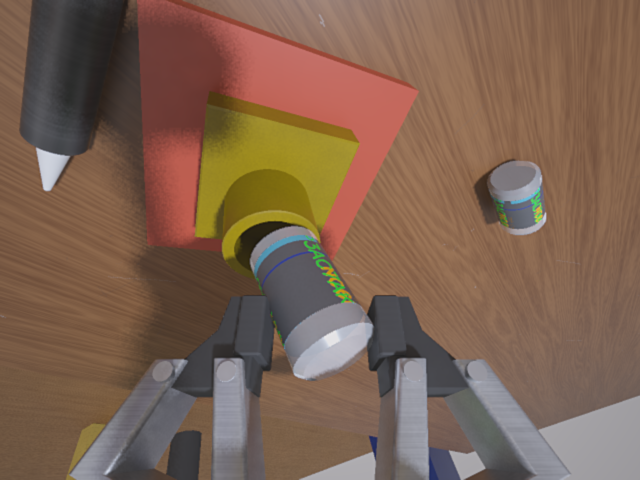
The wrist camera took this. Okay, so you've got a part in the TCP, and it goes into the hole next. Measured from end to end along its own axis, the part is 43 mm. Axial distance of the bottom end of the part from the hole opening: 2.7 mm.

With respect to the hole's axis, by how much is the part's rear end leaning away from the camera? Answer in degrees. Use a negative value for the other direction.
1
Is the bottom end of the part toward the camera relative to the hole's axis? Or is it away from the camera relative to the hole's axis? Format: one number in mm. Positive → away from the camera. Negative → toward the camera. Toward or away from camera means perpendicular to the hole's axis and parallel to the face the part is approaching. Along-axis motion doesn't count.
-2
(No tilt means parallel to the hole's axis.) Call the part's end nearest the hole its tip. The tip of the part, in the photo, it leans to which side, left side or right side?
left
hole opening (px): (272, 249)
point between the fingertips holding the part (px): (319, 308)
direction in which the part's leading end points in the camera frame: [-0.43, -0.64, 0.63]
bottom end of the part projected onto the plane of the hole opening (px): (282, 245)
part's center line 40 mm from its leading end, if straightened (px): (298, 356)
